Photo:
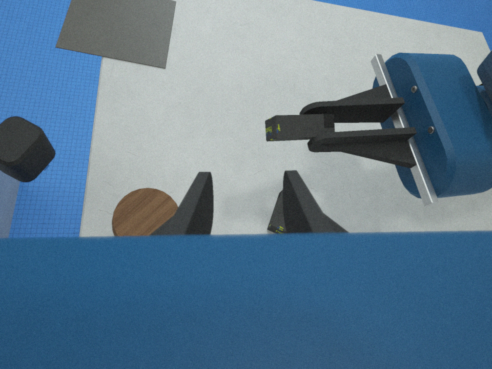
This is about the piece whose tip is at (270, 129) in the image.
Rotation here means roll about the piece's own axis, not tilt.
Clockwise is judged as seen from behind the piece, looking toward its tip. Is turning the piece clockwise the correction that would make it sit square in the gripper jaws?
Yes
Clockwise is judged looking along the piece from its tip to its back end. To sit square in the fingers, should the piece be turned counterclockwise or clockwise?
Counterclockwise
